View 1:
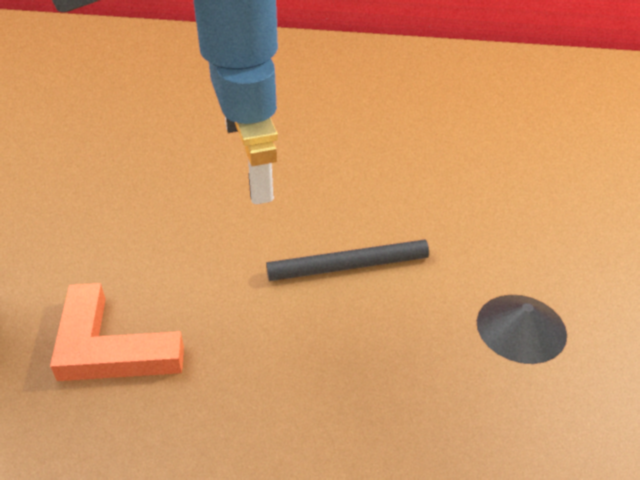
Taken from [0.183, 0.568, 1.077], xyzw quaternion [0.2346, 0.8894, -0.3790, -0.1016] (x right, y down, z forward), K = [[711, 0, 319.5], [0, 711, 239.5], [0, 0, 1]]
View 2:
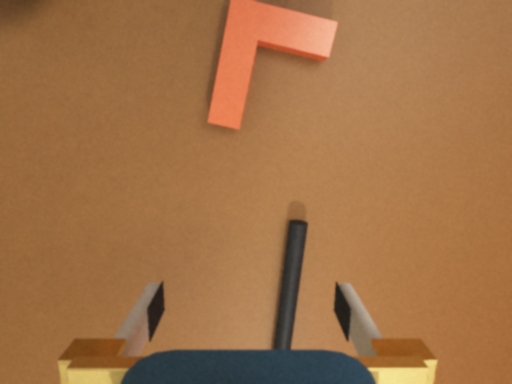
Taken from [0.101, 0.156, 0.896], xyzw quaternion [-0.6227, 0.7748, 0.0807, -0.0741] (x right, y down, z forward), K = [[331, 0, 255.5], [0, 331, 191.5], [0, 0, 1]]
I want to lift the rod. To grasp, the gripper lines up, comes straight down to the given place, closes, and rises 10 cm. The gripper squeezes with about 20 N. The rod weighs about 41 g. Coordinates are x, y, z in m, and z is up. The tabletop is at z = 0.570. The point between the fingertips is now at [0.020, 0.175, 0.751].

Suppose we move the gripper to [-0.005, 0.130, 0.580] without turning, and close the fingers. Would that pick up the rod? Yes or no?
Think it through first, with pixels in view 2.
Open fingertips: [258, 218] and [340, 219]
Their height above the table: 0.010 m
Way in: clear.
The fingers overlap it by 0.009 m from their tips.
Width at the pads: 0.018 m
Once gripped, the pads press on it about 5° from head-on.
Weight: about 41 g
Center of mass: [289, 294], 0.079 m horizontally from the middle of where it's gripped
The pads can hold that.
Answer: Yes
